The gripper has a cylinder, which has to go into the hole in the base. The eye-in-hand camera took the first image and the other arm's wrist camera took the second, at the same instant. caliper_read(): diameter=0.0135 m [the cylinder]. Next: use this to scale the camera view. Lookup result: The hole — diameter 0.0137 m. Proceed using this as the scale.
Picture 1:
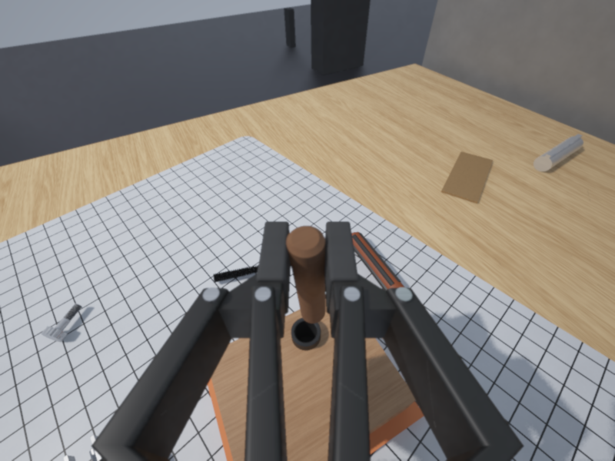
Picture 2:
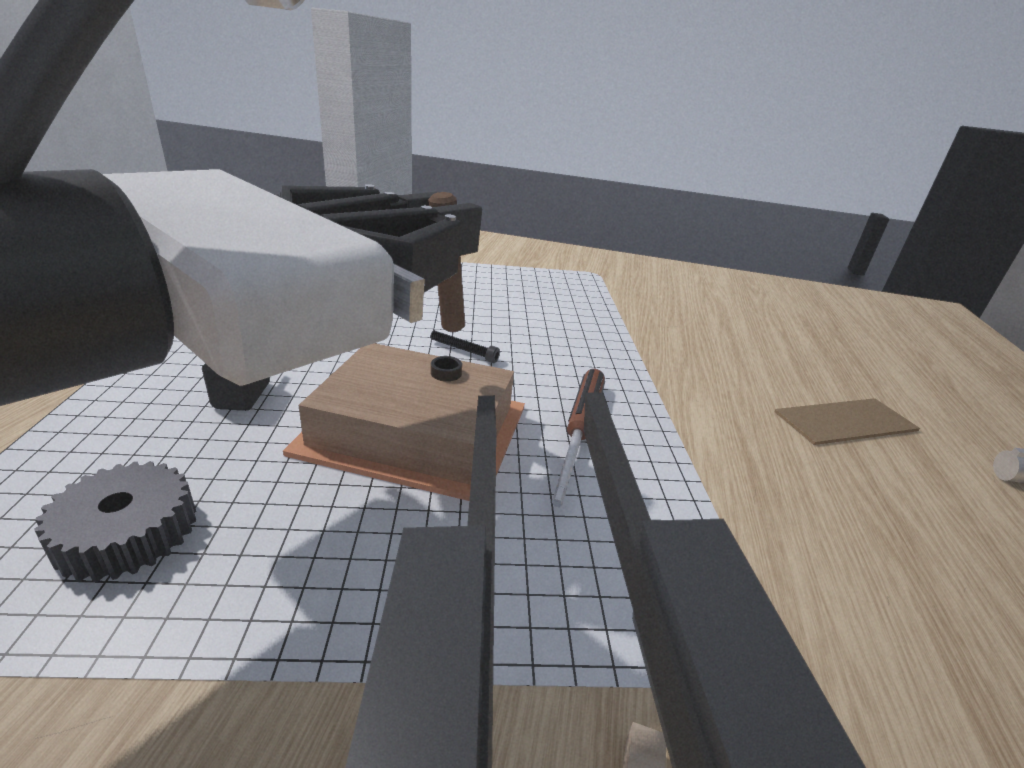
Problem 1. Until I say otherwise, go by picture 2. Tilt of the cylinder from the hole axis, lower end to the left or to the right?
Right
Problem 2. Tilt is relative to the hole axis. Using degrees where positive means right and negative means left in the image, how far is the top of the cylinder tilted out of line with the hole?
-6°
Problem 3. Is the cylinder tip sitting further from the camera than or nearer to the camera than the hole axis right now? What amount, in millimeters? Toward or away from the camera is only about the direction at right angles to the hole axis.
3.3 mm nearer
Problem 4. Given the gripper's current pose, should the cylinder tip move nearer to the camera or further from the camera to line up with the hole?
Further
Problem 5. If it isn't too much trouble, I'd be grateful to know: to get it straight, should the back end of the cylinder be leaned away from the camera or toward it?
Away
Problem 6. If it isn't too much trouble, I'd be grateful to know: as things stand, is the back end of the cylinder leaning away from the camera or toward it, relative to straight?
Toward
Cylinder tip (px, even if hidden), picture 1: (313, 312)
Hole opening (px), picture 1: (305, 331)
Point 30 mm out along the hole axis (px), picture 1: (304, 307)
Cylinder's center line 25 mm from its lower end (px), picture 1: (311, 294)
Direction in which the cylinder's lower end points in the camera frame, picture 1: [0.05, 0.58, 0.81]
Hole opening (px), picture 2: (446, 362)
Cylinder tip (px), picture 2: (453, 328)
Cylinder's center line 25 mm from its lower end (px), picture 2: (450, 287)
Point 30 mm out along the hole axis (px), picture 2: (448, 316)
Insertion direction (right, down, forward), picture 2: [-0.09, 0.85, 0.52]
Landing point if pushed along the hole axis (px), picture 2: (452, 366)
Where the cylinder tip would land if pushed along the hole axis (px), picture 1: (313, 330)
